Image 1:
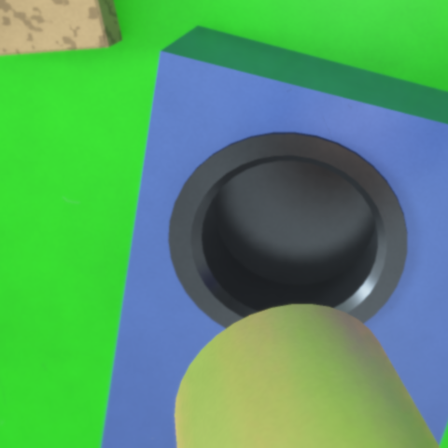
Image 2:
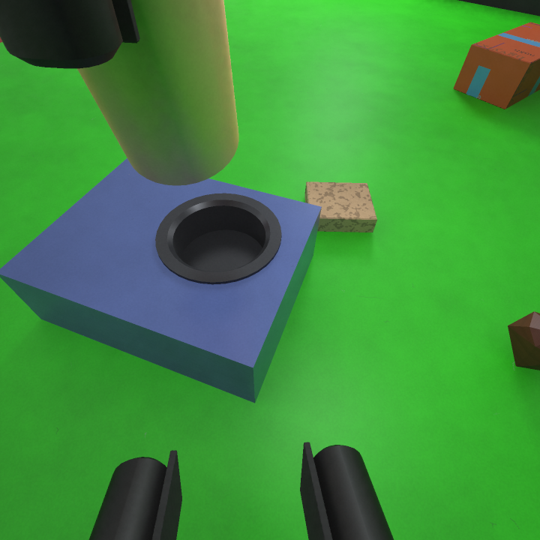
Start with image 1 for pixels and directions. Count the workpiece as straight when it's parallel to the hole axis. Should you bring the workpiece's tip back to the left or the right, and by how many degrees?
The right, 16°
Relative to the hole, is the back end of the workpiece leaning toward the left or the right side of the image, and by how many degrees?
Toward the right side, 16 degrees
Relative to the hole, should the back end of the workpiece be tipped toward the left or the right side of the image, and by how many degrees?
Toward the left side, 16 degrees
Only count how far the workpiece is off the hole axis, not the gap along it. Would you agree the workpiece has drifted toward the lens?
No
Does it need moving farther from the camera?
No.
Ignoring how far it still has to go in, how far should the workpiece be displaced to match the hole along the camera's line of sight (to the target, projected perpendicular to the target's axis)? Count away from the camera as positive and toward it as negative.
-6.3 mm
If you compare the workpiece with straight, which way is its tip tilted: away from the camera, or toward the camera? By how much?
Away from the camera, 4 degrees
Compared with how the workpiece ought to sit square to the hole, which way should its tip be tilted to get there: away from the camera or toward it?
Toward it
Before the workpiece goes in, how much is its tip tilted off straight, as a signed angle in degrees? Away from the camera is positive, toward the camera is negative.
+4°
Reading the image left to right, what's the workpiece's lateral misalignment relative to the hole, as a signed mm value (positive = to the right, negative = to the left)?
+4.8 mm
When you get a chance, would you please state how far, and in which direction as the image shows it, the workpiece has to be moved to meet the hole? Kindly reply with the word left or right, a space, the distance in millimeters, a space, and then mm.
left 4.8 mm
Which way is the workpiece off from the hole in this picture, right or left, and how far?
Right, 4.8 mm
